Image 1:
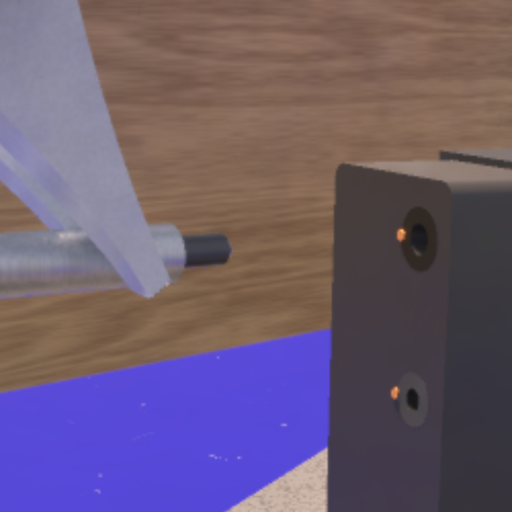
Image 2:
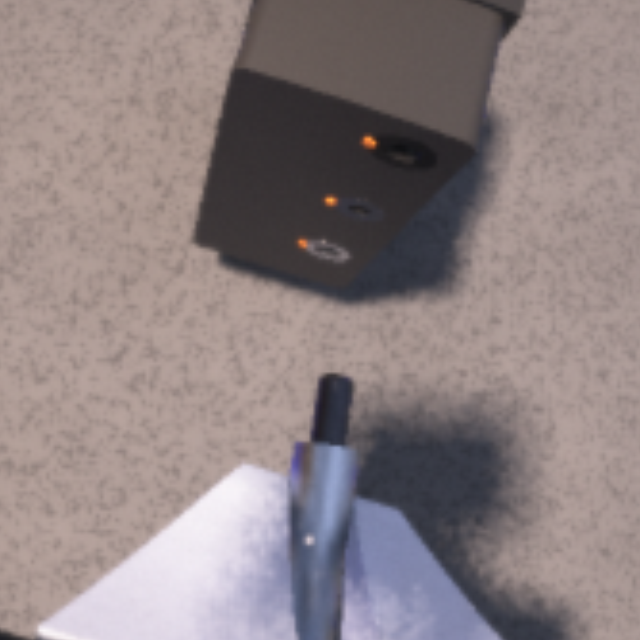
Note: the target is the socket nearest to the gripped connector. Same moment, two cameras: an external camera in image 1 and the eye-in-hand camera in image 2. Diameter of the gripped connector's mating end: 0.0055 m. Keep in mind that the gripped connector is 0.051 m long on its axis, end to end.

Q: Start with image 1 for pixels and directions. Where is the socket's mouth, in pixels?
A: [419, 239]
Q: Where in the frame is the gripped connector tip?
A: [224, 248]
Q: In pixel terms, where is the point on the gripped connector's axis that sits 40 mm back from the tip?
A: [6, 265]
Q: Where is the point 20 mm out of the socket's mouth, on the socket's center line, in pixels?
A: [324, 244]
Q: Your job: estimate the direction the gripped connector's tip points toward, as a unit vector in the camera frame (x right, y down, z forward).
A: [0.79, -0.12, 0.61]
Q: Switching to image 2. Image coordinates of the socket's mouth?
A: [402, 152]
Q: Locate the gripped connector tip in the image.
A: [337, 376]
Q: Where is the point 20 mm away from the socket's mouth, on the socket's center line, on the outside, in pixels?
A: [373, 264]
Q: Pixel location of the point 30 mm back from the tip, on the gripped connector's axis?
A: [309, 573]
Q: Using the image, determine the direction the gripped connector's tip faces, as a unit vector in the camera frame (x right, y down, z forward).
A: [0.14, -0.98, 0.12]
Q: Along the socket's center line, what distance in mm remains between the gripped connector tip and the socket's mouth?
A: 38.9 mm
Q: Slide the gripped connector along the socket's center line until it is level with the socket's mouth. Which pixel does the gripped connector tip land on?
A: [396, 150]
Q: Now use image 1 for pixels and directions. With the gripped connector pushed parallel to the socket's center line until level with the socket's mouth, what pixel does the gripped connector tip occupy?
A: [416, 237]
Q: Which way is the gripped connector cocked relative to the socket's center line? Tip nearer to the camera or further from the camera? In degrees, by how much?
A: Further, 7°
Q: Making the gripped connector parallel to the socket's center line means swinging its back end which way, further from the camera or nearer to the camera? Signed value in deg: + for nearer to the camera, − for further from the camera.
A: -7
